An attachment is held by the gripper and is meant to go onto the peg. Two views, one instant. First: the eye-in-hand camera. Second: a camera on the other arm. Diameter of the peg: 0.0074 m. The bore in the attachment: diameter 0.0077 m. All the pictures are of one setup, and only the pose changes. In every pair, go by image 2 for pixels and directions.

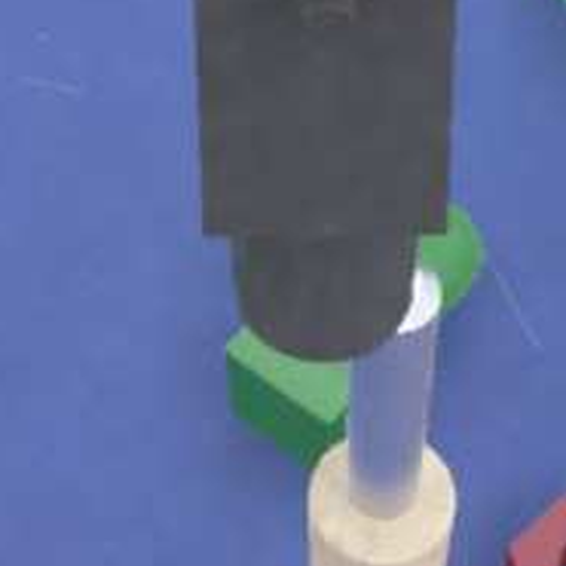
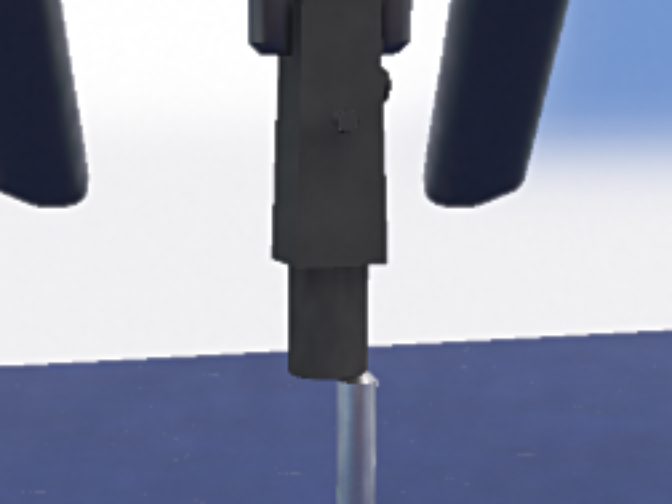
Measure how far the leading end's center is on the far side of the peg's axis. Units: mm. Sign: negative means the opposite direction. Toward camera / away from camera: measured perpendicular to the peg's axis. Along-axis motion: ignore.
-2
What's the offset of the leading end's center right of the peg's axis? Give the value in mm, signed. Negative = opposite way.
-5

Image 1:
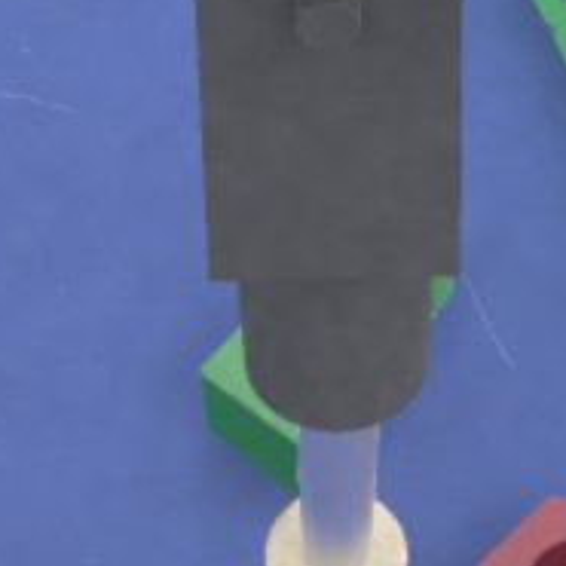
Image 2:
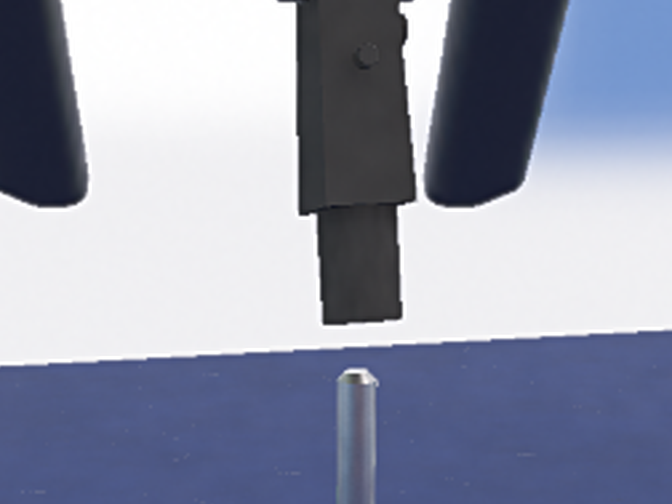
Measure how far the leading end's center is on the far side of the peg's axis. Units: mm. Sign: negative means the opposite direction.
-3
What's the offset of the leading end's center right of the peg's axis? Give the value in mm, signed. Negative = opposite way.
1

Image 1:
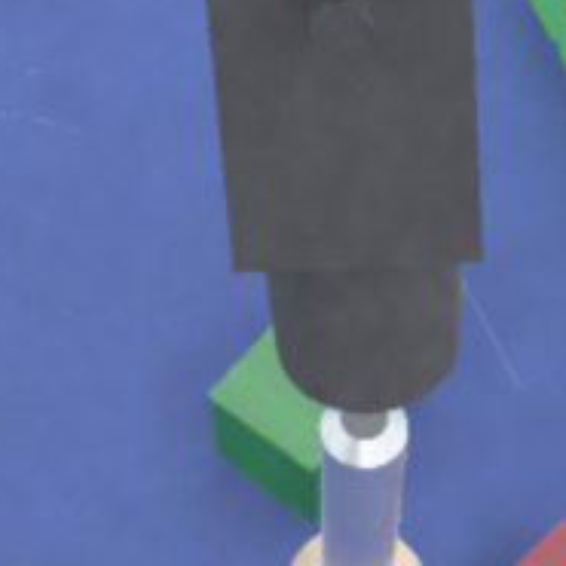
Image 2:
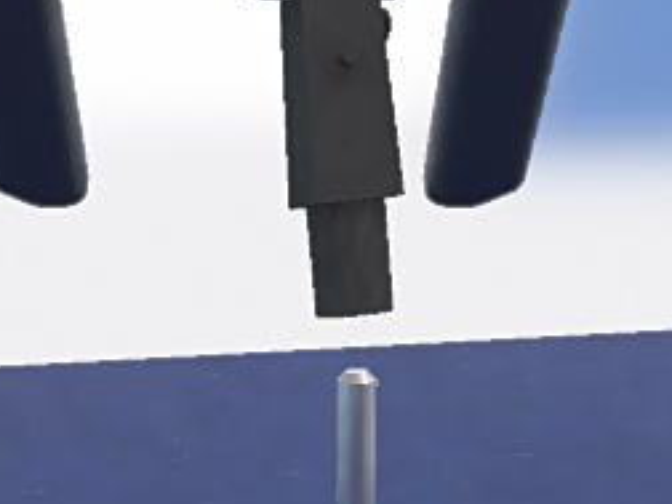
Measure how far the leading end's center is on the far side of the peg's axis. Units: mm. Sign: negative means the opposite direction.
2
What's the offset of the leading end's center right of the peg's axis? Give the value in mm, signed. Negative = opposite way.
-1

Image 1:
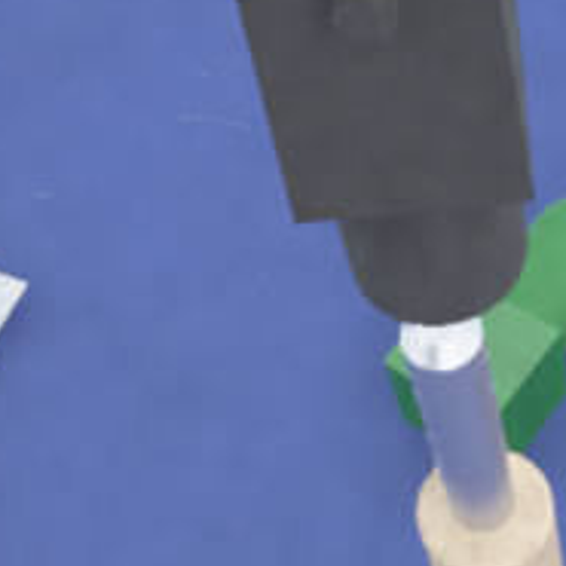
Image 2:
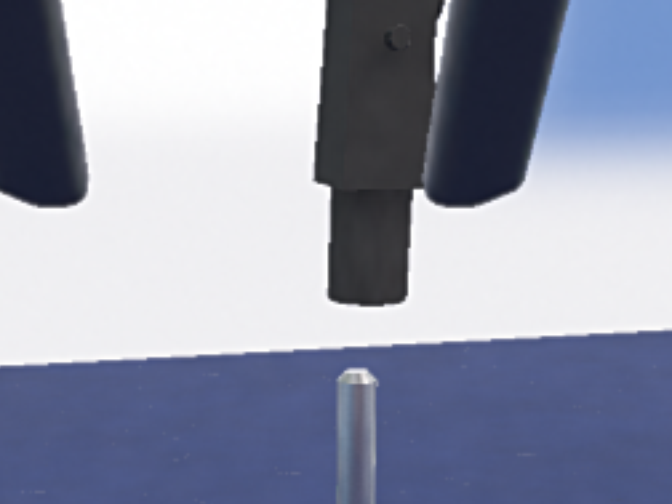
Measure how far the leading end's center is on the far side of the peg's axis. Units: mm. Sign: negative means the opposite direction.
0
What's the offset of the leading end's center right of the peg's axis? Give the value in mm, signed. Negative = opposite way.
2

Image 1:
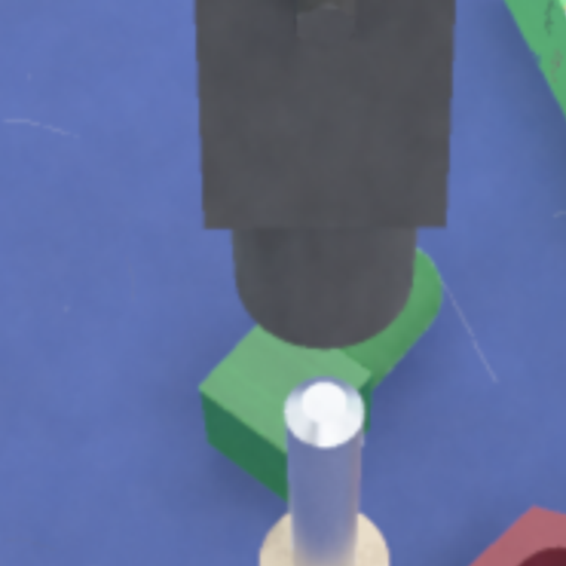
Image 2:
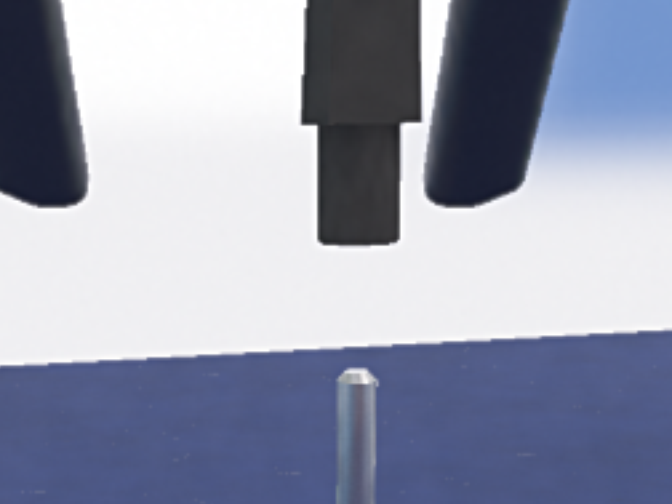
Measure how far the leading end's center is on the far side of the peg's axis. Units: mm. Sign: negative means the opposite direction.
0
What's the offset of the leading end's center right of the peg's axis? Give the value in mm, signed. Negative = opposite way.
0

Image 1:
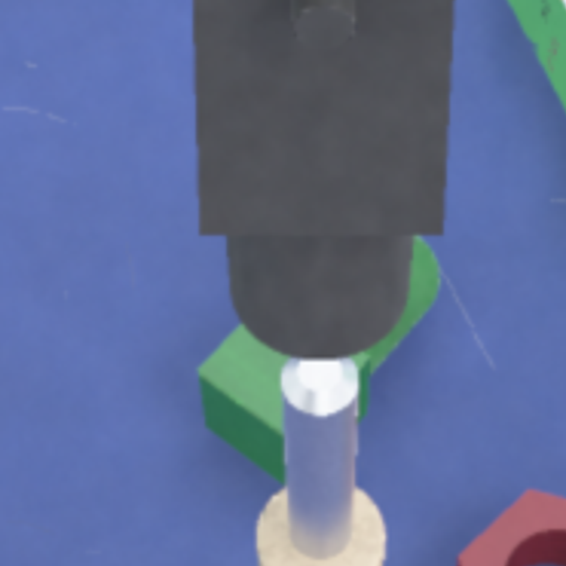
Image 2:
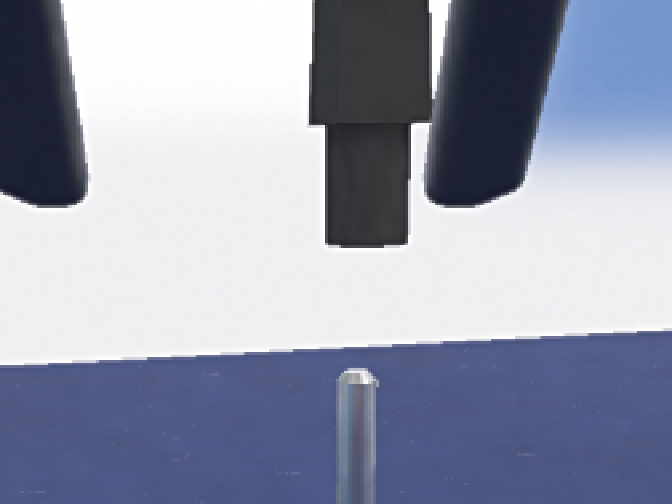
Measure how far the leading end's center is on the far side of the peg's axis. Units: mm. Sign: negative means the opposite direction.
-4
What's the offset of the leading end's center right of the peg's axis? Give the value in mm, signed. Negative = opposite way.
1
